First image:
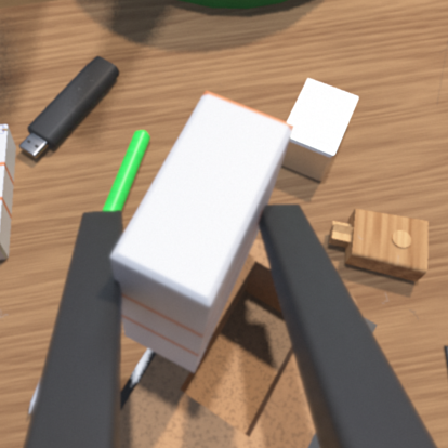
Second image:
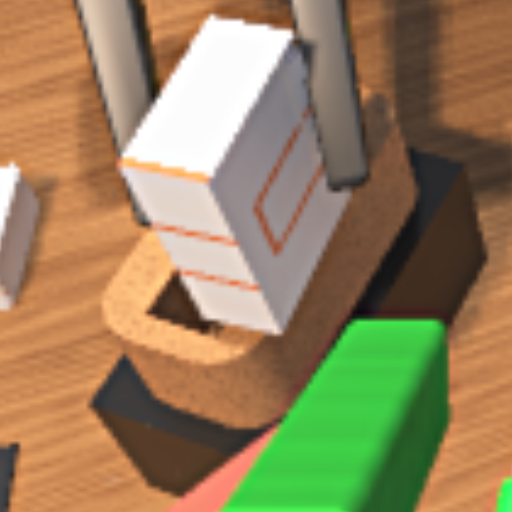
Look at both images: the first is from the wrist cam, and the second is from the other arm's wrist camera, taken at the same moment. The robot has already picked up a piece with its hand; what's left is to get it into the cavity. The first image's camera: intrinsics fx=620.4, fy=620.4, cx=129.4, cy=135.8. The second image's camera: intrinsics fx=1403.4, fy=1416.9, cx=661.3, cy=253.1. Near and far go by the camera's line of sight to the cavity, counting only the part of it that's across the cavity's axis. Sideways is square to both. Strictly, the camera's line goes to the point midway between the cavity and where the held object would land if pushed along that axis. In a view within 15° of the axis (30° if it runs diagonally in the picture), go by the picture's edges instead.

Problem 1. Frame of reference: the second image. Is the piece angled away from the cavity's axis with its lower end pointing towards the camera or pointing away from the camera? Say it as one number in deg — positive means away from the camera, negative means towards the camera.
0
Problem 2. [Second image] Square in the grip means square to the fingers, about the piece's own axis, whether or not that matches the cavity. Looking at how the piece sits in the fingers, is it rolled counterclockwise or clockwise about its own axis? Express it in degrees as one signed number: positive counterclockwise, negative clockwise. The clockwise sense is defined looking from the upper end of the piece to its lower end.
-29
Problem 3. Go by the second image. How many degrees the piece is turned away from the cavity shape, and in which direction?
6° counterclockwise
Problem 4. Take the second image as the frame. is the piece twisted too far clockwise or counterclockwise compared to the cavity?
counterclockwise
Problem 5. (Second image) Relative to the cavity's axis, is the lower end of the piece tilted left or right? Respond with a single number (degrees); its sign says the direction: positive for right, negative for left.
0
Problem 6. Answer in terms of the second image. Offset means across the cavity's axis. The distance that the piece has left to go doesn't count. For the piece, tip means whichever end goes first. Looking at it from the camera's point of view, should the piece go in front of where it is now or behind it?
behind
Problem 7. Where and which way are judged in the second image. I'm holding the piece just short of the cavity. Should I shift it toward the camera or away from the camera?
I should shift it away from the camera.
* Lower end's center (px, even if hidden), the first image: (193, 284)
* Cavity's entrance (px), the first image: (252, 342)
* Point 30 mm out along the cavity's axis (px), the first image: (275, 299)
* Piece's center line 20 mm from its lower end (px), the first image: (199, 247)
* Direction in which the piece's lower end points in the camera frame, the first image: [0.04, 0.53, 0.85]
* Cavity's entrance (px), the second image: (226, 258)
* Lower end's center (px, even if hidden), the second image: (281, 257)
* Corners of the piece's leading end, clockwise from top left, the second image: (281, 186), (346, 199), (280, 333), (211, 317)
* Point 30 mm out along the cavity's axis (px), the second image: (175, 155)
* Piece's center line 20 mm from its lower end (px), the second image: (250, 188)
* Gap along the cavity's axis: 9 mm
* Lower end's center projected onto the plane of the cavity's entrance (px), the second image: (293, 285)
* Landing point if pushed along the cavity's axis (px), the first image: (191, 298)
